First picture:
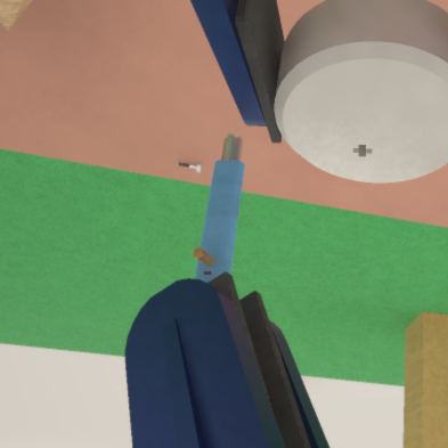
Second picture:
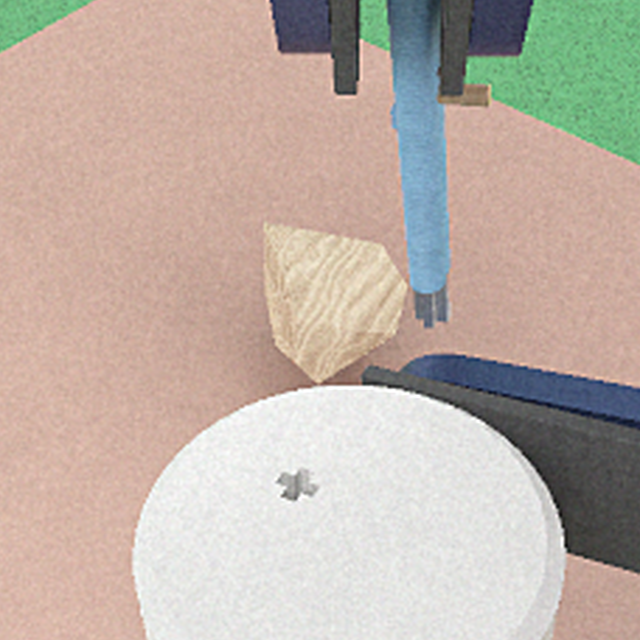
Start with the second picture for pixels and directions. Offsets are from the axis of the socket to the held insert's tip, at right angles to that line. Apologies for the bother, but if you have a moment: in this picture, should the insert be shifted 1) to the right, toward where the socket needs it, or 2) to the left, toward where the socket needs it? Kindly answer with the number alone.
2

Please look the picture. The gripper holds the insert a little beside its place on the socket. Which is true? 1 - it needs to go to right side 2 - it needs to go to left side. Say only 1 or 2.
2

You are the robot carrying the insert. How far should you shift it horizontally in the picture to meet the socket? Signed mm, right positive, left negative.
-15.1 mm

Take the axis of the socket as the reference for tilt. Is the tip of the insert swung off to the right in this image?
Yes.

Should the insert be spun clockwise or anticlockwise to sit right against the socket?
clockwise

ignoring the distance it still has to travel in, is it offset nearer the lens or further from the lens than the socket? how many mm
further from the lens, 25.5 mm

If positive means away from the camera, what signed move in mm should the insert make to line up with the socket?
-25.5 mm

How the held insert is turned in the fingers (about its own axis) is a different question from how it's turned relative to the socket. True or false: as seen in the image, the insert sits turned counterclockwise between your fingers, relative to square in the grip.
False

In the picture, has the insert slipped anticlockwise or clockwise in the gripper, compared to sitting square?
clockwise

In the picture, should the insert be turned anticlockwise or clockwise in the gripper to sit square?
anticlockwise

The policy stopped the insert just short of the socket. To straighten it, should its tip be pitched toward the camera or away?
Its tip should be pitched away from the camera.
